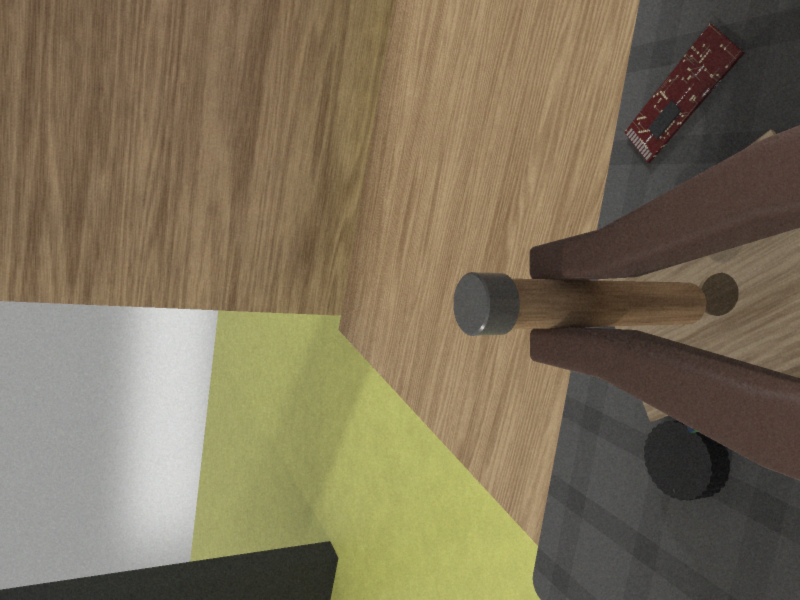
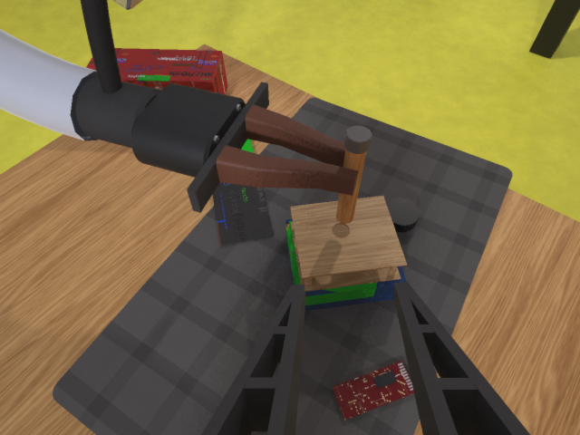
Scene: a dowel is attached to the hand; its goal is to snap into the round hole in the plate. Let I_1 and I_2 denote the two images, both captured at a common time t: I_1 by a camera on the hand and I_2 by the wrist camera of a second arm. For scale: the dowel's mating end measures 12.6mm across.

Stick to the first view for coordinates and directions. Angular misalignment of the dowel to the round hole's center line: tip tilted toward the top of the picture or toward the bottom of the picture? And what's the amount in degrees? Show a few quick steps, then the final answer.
Tip at [686, 303]
50 mm back along its center line: [559, 303]
If it were straight, that would be at [559, 293]
The difference has a component of 10.0 px toward the bottom of the picture
At about 3.84 px/mm, that's 10.0 / 3.84 = 2.6 mm
Its tail end leans asin(2.6 / 50) = 3° that way, so its tip points toward the top of the picture
=> Up, 3°

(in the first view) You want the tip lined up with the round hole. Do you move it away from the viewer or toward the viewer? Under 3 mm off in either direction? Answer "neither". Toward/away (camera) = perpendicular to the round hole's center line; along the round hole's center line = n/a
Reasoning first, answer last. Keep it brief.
The first view: tip at [686, 303], round hole at [717, 294]
The second view: tip at [344, 216], round hole at [341, 230]
Let g be the gap along the axis, d the offset away from the first view's camera, and s the offset downward in the first view
s ≈ 3.6 mm
In the first view it looks 7.6 mm out along the axis: 0.56 g + 0.83 d - 0.01 s = 7.6
In the second view it looks 10.2 mm out along the axis: 0.56 g - 0.19 d + 0.81 s = 10.2
Solving: g = 13.1 mm, d = 0.3 mm
=> neither

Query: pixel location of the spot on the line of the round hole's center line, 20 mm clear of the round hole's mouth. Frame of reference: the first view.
[673, 290]

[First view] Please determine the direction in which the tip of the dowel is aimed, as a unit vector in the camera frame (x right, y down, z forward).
[0.89, 0.00, 0.46]

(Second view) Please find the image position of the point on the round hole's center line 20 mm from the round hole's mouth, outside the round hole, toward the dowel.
[343, 214]

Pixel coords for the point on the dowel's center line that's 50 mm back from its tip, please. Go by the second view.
[353, 168]

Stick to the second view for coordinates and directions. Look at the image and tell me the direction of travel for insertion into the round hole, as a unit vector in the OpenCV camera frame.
[0.02, 0.58, 0.82]

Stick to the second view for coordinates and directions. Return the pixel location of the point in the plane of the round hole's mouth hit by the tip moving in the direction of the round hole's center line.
[343, 226]

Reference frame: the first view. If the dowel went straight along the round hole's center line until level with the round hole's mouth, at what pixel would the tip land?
[714, 305]

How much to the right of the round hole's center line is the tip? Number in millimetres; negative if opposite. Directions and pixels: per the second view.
1.2
